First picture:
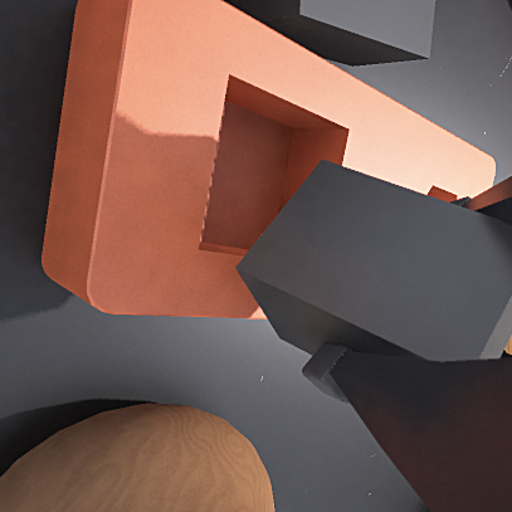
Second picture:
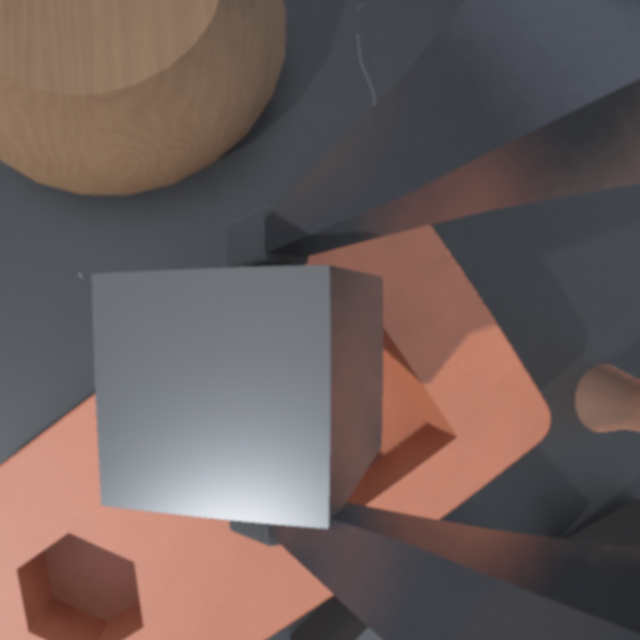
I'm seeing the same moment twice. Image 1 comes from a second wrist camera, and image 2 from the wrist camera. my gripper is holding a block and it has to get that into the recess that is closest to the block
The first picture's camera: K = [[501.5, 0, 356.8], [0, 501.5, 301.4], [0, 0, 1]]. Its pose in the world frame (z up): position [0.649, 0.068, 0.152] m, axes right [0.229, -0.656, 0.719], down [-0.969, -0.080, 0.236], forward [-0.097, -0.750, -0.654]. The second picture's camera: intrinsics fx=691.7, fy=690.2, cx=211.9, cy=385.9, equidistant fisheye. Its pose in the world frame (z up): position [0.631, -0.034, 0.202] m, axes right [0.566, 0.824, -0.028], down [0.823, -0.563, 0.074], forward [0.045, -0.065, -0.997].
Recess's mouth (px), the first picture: (281, 183)
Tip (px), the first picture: (299, 254)
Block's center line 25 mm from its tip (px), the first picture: (377, 288)
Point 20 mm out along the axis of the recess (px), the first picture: (328, 189)
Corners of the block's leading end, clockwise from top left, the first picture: (322, 158), (345, 245), (279, 338), (234, 267)
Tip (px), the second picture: (301, 360)
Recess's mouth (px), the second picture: (338, 418)
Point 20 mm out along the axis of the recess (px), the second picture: (352, 429)
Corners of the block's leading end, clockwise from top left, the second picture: (221, 279), (382, 276), (381, 445), (224, 437)
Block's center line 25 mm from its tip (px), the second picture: (269, 372)
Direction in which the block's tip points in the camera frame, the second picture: [0.36, -0.13, 0.92]
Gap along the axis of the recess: 13.6 mm
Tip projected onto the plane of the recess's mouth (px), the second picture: (295, 358)
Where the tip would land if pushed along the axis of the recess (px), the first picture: (269, 246)

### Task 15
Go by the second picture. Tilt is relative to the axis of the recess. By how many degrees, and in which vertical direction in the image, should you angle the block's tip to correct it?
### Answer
3° down

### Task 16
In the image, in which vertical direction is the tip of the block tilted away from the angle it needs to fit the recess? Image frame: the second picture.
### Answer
Up

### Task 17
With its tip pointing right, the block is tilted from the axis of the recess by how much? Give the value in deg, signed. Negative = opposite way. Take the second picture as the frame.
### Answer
20

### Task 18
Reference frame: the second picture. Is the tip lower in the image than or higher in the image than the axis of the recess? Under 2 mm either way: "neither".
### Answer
Higher

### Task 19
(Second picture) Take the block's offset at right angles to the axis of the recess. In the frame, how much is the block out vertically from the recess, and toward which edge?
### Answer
14.8 mm, toward the top edge

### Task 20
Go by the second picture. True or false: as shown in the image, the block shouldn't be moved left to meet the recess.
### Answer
True

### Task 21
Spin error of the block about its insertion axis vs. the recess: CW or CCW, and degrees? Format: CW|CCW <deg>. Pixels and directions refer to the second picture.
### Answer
CW 36

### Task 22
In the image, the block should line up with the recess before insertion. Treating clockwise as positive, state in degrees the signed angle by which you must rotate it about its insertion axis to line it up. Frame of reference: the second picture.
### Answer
-36°

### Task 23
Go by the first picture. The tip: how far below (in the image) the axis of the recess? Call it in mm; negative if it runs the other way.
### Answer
18.4

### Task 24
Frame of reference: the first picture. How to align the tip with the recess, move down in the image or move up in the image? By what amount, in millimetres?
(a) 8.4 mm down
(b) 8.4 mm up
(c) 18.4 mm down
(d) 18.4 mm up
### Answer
d

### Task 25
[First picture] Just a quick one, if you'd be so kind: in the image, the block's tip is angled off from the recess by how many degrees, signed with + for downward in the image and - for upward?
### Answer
-9°

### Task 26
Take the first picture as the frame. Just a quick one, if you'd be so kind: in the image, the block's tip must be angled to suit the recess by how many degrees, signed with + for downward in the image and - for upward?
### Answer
+9°
